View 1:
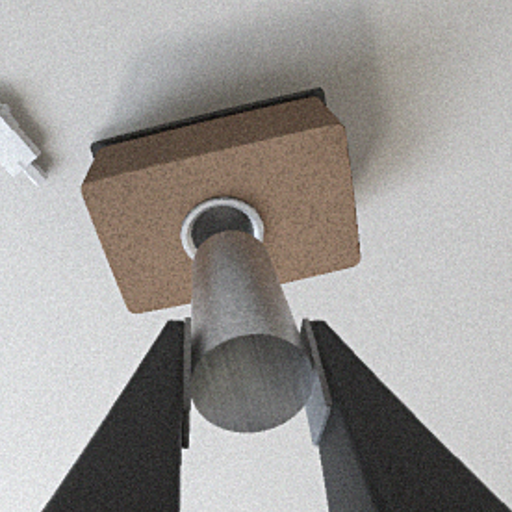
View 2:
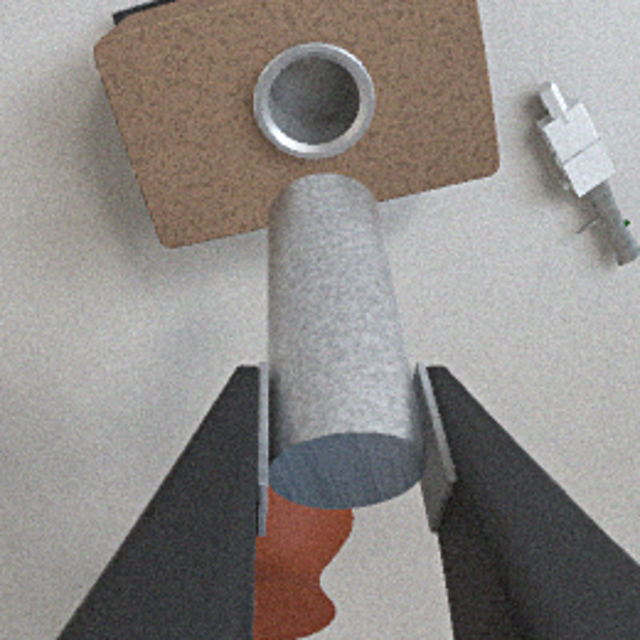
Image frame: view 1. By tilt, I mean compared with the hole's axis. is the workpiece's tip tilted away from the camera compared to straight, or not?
yes
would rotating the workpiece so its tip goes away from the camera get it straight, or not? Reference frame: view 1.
no
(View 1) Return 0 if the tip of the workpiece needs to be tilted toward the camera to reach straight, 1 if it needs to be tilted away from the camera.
0
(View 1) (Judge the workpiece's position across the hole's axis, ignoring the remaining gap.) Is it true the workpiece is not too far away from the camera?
Yes
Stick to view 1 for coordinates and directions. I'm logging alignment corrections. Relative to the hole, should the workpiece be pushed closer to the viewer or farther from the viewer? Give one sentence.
It should be pushed farther from the viewer.
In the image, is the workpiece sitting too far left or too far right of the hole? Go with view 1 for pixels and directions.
Right
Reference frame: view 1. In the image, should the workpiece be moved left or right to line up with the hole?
Left
